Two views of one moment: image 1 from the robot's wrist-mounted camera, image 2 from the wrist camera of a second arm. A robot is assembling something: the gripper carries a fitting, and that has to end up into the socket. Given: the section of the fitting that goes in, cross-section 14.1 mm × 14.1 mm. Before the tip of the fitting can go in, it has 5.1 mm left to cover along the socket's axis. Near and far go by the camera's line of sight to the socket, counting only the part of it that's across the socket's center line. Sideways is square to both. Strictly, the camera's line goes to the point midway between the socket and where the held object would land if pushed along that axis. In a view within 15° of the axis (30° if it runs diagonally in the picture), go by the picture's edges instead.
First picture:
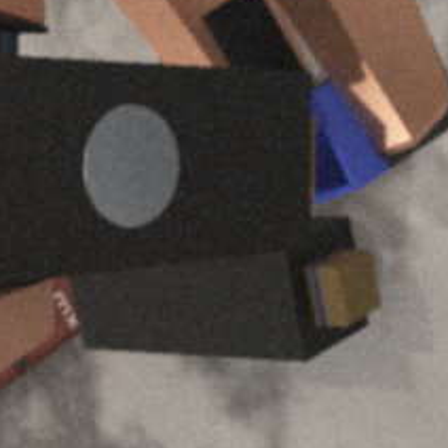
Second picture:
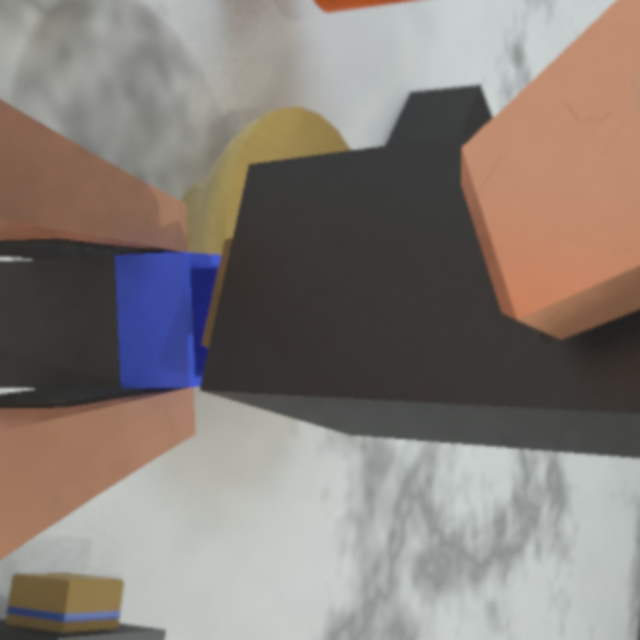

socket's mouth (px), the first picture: (297, 155)
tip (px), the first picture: (282, 156)
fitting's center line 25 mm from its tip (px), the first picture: (164, 159)
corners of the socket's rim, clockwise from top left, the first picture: (247, 127), (312, 101), (349, 184), (283, 207)
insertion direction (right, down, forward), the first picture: [0.51, -0.35, 0.79]
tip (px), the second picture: (252, 308)
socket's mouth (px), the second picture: (223, 319)
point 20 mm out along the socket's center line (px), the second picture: (360, 315)
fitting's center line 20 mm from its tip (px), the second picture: (365, 306)
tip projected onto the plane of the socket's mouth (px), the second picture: (217, 309)
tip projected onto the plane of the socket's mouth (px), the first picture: (300, 146)

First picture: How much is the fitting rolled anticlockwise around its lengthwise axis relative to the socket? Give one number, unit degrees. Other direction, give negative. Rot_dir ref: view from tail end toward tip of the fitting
-18

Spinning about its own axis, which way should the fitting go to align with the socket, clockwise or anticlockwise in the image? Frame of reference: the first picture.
It should go anticlockwise.

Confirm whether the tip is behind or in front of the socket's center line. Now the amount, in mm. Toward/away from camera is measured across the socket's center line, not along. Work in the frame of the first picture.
1 mm in front

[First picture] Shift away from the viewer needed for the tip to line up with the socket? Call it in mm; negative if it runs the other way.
1

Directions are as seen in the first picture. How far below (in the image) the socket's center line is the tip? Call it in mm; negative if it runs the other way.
-1

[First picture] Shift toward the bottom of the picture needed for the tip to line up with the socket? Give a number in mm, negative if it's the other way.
1

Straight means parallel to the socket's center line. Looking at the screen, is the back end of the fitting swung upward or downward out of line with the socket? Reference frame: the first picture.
upward

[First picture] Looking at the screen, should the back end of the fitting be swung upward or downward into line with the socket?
downward

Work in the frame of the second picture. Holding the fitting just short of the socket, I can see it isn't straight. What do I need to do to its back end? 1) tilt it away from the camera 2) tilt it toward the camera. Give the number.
1

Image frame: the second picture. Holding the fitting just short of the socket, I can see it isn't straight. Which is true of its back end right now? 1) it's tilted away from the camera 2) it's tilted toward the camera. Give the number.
2
